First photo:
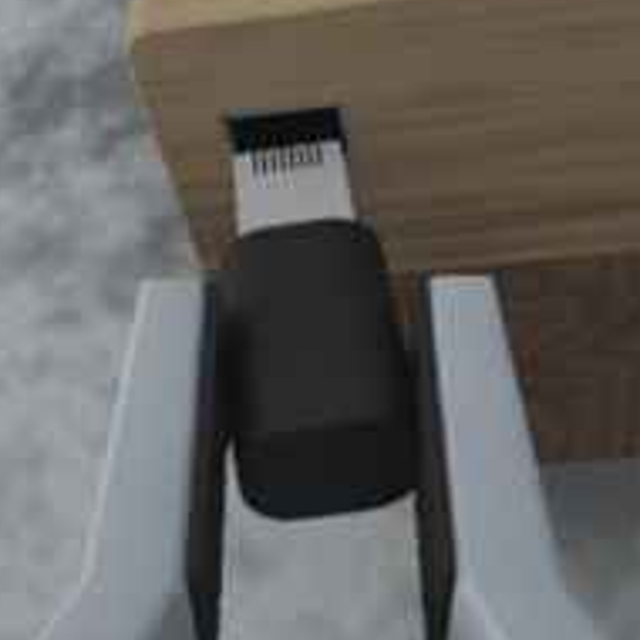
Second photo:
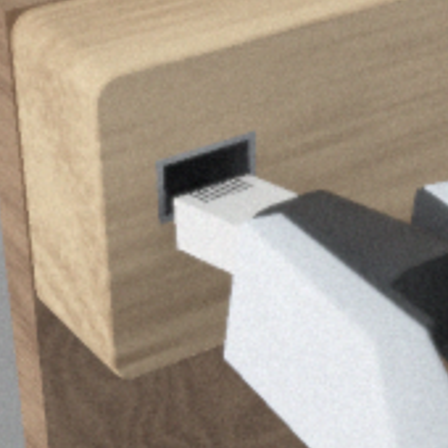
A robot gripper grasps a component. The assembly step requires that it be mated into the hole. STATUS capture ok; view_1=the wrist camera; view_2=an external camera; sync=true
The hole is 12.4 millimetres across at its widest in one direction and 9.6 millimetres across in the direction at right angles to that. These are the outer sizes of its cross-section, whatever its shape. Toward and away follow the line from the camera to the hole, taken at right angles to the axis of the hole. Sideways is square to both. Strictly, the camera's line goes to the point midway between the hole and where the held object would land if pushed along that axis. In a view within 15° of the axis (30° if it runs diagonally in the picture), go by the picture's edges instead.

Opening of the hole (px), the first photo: (287, 135)
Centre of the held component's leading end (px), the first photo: (289, 170)
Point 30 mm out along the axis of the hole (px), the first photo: (285, 377)
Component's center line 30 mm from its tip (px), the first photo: (318, 382)
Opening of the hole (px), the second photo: (207, 177)
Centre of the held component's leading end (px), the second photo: (212, 210)
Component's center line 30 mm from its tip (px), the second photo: (374, 281)
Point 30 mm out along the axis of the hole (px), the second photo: (346, 288)
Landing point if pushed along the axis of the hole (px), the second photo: (205, 204)
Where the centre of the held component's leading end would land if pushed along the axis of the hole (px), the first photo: (289, 158)
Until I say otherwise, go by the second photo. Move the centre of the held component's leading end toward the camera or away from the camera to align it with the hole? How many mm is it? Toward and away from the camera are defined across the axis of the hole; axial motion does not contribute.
Toward, 3 mm
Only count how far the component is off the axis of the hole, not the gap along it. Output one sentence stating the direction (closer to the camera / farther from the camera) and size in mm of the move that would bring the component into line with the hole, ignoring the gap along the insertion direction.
Move it 3 mm closer to the camera.
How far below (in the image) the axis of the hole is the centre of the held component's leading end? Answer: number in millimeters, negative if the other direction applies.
3
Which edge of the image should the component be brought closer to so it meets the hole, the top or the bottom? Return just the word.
top
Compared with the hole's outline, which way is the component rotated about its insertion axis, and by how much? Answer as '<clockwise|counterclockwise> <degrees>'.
clockwise 4
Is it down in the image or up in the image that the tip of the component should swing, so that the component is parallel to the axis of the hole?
Up
